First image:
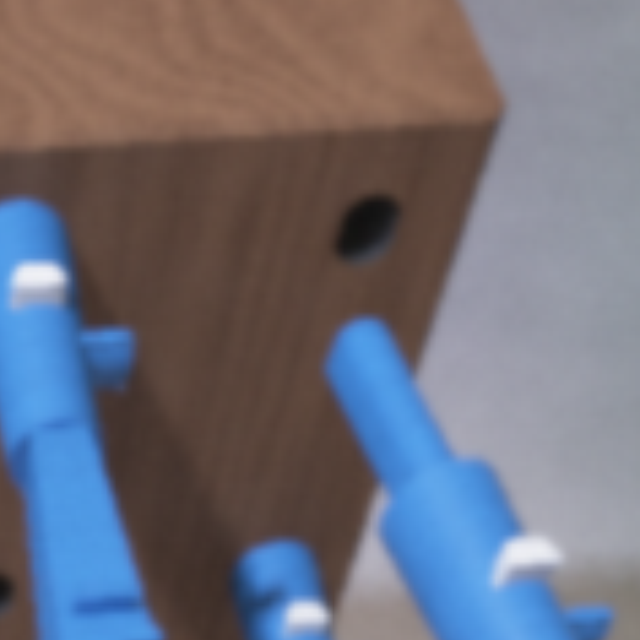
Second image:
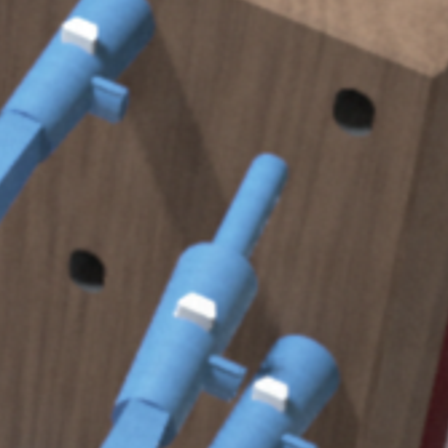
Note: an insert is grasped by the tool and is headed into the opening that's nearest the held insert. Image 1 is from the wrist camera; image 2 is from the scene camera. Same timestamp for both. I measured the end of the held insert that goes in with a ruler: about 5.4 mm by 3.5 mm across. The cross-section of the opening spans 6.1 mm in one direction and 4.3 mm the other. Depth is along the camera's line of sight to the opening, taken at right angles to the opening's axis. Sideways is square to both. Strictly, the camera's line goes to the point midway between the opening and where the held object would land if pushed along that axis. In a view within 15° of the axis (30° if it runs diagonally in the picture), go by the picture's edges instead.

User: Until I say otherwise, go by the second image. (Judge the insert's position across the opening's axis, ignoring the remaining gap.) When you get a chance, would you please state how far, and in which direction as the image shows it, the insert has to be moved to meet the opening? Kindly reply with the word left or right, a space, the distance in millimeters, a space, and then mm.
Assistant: right 3 mm
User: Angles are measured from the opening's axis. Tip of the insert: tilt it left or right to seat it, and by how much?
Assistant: Right by 7°
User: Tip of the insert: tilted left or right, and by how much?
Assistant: Left by 7°
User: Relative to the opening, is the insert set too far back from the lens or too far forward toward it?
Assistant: Too far back from the lens, 2 mm.
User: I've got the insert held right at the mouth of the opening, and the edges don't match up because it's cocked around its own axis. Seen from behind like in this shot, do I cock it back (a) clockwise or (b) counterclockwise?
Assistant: b
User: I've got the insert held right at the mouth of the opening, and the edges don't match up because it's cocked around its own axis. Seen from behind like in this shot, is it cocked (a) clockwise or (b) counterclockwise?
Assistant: a
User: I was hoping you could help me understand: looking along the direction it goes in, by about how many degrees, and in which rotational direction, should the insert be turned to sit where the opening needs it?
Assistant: 8° counterclockwise
